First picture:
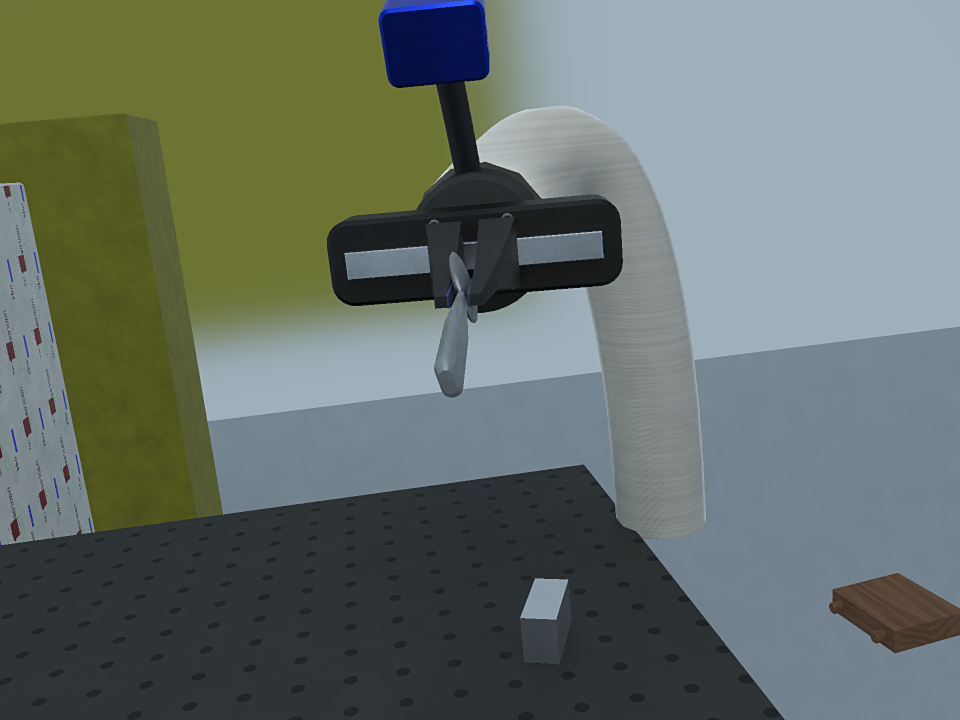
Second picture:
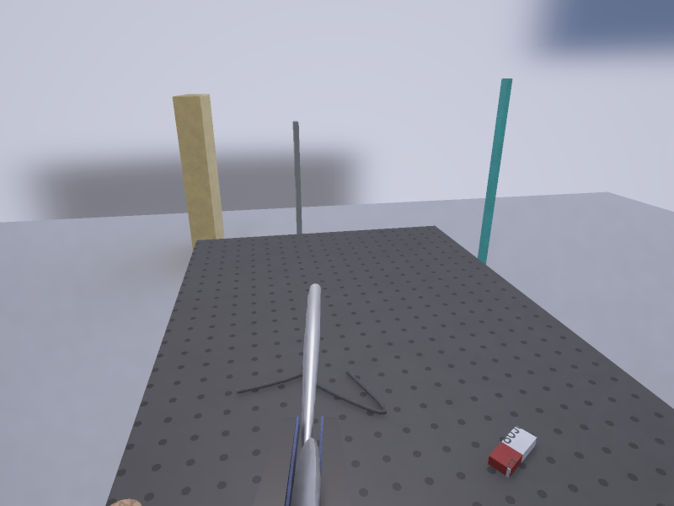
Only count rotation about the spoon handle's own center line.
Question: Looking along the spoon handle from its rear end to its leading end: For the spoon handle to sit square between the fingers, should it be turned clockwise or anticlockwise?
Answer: anticlockwise

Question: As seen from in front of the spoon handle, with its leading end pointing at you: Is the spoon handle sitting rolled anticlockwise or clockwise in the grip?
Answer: anticlockwise

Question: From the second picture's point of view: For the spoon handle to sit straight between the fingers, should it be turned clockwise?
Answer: no

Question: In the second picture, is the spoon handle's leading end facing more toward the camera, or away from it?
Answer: away
